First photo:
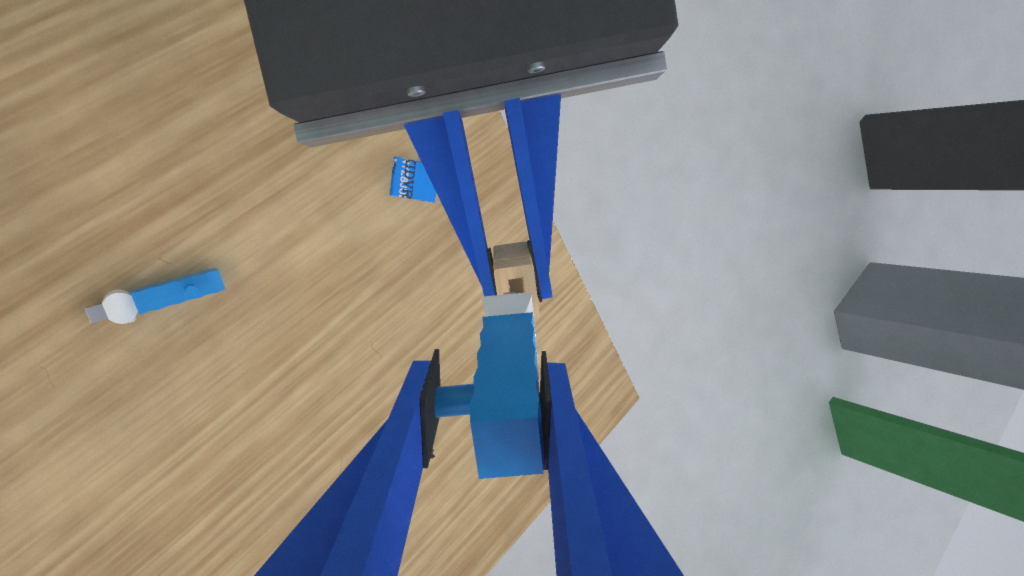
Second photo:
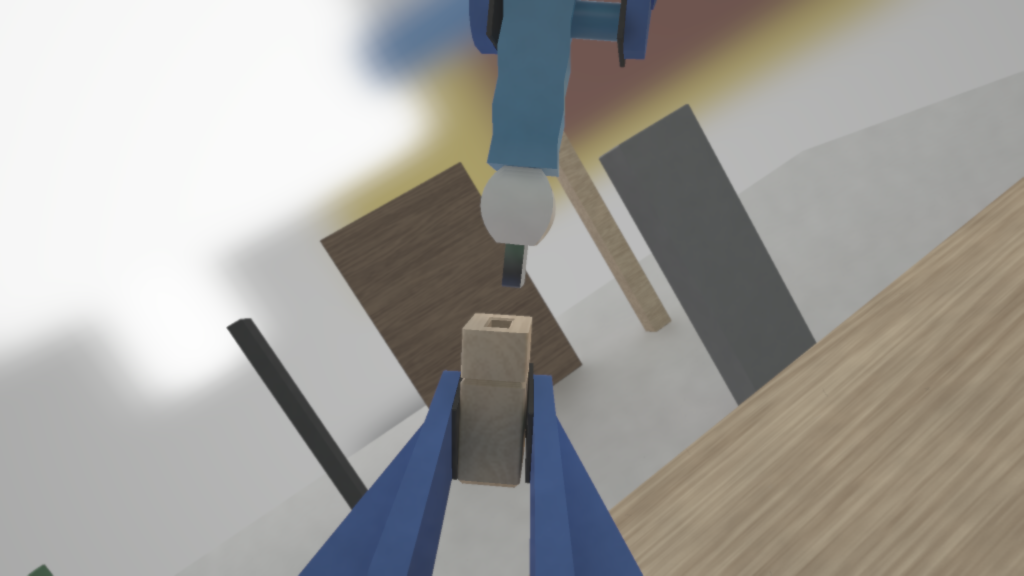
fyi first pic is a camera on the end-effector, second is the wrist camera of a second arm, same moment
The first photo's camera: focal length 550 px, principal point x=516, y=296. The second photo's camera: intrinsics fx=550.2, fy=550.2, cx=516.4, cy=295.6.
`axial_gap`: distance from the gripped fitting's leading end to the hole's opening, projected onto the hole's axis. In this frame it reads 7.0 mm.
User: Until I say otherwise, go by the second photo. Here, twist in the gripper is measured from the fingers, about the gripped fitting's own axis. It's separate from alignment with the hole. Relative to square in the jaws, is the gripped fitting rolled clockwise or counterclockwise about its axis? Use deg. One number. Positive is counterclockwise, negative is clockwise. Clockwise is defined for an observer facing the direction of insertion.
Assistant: +7
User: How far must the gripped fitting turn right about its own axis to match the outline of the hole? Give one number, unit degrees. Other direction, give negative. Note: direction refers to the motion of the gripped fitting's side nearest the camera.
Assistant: +2
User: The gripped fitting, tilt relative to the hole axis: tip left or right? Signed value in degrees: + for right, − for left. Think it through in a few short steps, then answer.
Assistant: Tip at x=513, y=285
30 mm back along its center line: x=529, y=119
If it were straight, that would be at x=521, y=118
The difference has a component of 8.1 px right
At about 5.59 px/mm, that's 8.1 / 5.59 = 1.4 mm
Its tail end leans asin(1.4 / 30) = 3° that way, so its tip points left
So: -3
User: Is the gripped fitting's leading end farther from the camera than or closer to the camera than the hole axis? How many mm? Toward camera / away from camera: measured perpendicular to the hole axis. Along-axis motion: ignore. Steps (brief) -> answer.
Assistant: The second photo: tip at x=513, y=285, hole at x=499, y=322
The first photo: tip at x=511, y=305, hole at x=517, y=293
Let g be the gap along the axis, d the offset away from the second photo's camera, and s the offset to the right in the second photo
s ≈ 2.2 mm
In the second photo it looks 7.0 mm out along the axis: 0.98 g + 0.19 d = 7.0
In the first photo it looks 3.0 mm out along the axis: 0.33 g + 0.94 d + 0.08 s = 3.0
Solving: g = 7.0 mm, d = 0.5 mm
So: 0.5 mm farther
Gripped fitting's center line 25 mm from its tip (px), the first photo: x=510, y=345
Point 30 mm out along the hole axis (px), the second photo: x=507, y=157
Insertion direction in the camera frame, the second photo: [-0.05, 0.99, 0.14]
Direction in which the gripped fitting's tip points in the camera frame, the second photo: [-0.10, 0.99, 0.12]
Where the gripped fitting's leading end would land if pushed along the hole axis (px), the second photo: x=511, y=322
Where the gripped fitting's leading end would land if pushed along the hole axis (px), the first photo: x=510, y=297
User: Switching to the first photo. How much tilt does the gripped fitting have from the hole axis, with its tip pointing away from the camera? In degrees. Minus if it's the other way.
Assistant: -1
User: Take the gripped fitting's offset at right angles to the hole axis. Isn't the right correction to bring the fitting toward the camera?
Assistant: Yes
